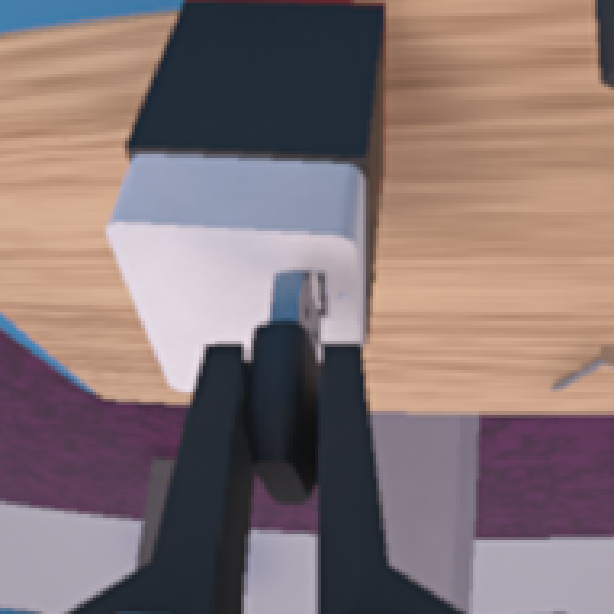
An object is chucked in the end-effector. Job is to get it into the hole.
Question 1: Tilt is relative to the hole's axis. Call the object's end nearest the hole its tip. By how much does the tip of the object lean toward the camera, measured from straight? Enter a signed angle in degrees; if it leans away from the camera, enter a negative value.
-9°

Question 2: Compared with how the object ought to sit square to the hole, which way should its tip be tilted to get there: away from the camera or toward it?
Toward it

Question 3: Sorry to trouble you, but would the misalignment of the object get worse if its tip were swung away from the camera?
Yes

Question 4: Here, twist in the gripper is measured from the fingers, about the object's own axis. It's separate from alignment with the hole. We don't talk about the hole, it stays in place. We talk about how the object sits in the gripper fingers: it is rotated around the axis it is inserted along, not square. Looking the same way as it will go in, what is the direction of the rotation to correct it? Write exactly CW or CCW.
CW

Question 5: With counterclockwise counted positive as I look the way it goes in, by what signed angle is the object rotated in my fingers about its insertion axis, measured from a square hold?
11°

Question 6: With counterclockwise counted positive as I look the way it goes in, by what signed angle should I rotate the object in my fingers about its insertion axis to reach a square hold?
-11°

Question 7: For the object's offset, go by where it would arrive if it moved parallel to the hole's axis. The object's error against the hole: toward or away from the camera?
Toward

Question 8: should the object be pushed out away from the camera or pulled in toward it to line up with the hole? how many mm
pushed out away from the camera, 7.2 mm

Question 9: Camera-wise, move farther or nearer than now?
Farther

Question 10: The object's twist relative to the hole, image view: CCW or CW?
CCW

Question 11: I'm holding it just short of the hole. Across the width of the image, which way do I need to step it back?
To the right.

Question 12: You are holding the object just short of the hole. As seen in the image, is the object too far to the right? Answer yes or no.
No

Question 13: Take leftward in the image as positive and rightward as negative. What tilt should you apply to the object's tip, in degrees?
-2°

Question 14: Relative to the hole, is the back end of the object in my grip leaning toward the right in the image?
Yes

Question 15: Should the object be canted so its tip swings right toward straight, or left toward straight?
Right
